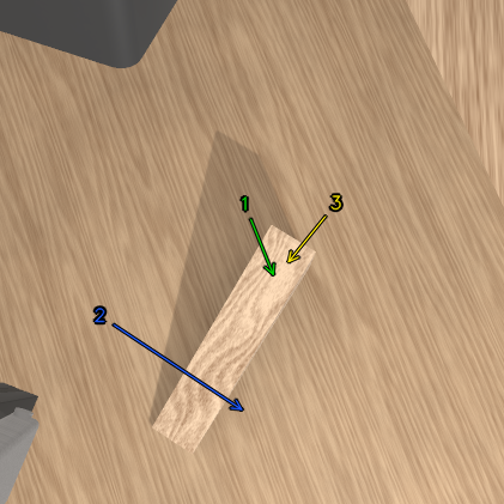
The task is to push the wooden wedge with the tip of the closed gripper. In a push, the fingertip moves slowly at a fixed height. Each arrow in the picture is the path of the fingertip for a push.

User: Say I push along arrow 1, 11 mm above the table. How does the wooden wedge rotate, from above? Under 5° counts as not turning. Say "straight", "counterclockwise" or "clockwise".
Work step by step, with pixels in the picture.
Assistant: The push goes from (250, 219) to (273, 274).
In the picture, it goes mostly down.
The center of mass is at (249, 316).
The push's line passes right of the center of mass.
Pushing down, right of the center of mass, turns it clockwise.
Answer: clockwise
